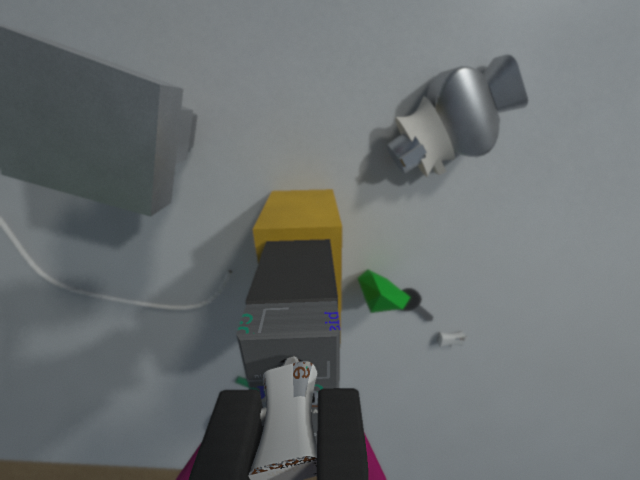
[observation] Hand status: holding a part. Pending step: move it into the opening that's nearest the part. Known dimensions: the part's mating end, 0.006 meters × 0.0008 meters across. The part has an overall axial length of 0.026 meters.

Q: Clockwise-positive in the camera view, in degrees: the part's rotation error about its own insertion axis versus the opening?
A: -15°

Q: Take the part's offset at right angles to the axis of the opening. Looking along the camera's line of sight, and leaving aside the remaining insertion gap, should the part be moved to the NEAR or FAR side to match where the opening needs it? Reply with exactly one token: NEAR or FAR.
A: FAR

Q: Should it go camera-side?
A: No.

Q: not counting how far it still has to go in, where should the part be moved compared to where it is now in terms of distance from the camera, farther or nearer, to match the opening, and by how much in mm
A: farther, 2.5 mm

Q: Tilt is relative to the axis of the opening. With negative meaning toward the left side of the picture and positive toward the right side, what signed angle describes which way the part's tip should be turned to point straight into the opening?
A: +2°
